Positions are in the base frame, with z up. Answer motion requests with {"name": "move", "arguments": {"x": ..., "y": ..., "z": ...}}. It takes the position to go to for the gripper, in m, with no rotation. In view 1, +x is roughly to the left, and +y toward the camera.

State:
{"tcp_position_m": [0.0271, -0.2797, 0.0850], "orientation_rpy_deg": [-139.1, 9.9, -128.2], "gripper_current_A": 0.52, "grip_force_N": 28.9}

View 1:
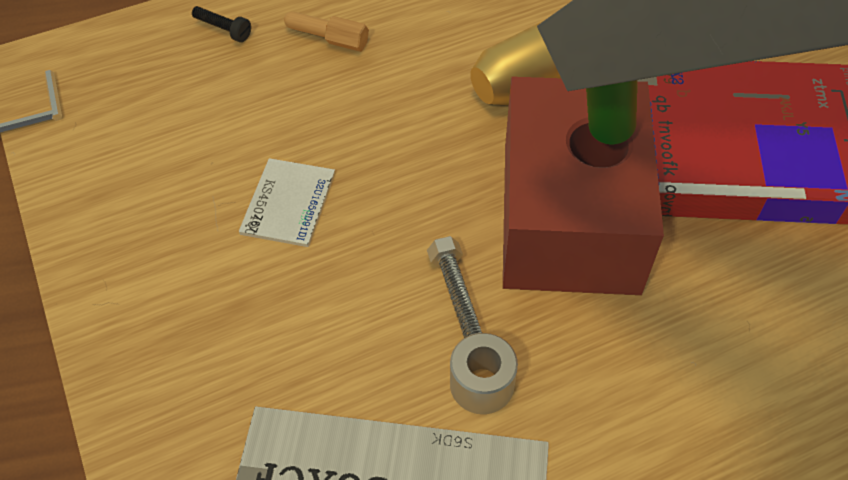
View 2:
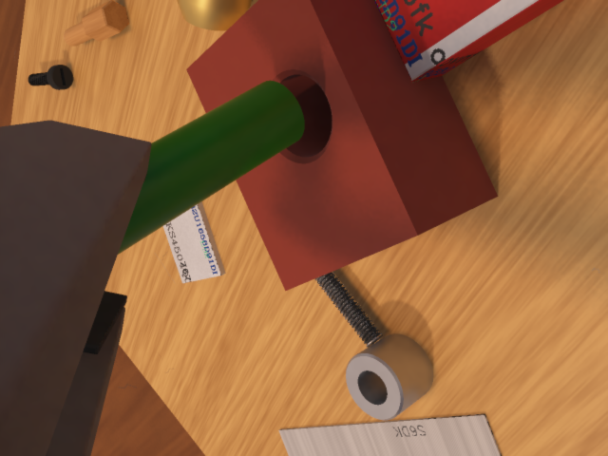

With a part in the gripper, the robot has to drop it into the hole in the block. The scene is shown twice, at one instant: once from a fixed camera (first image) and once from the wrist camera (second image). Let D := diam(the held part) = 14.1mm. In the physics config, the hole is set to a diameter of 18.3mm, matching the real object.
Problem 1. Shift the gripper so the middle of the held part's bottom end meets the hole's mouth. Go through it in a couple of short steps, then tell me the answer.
Now at [0.0271, -0.2797, 0.0850]
Move by [0.0028, 0.0013, -0.0072]
x: 0.0271 + 0.0028 = 0.0299
y: -0.2797 + 0.0013 = -0.2784
z: 0.0850 - 0.0072 = 0.0778
Answer: {"name": "move", "arguments": {"x": 0.0299, "y": -0.2784, "z": 0.0778}}
